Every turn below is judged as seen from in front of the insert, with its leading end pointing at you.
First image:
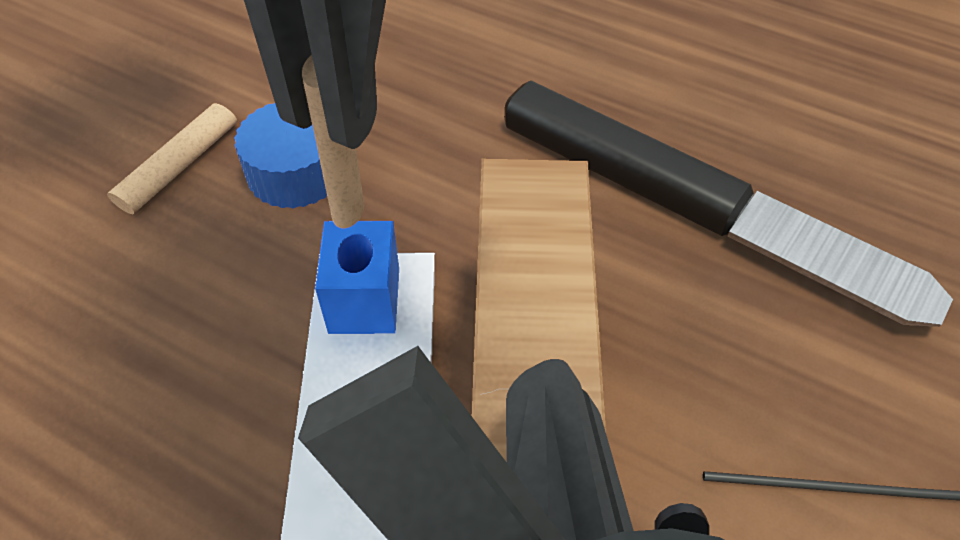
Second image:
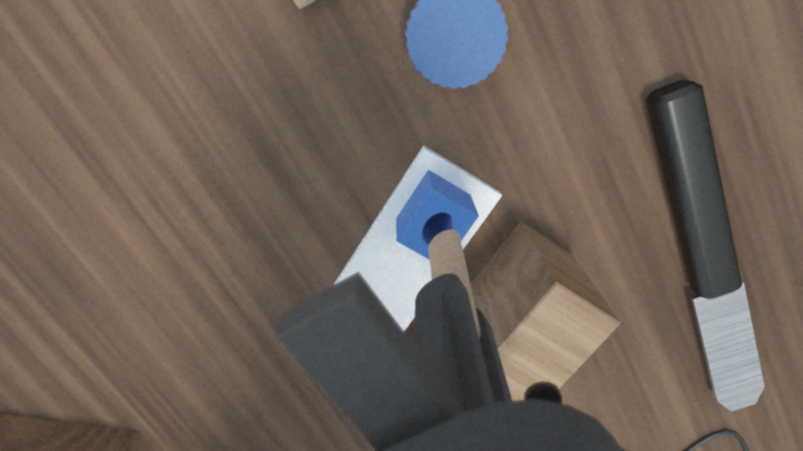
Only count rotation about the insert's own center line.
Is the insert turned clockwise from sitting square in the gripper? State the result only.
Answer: yes
